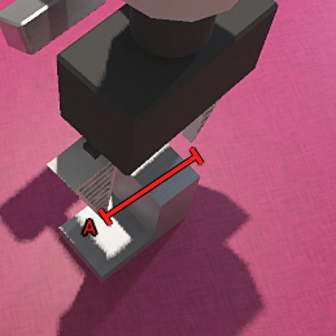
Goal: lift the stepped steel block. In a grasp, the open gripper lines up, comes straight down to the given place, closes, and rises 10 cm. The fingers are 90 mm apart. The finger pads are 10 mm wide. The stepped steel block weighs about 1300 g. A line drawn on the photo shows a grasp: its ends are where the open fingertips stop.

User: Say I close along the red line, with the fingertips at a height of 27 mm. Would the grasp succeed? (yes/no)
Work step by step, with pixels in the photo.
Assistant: Open fingertips: (105, 217) and (196, 156)
Way in: clear.
The fingers overlap it by 42 mm from their tips.
Width at the pads: 37 mm
Once gripped, the pads press on it head-on.
Weight: about 1300 g
Center of mass: (142, 197), 10 mm horizontally from the middle of where it's gripped
The pads can hold that.
Answer: yes
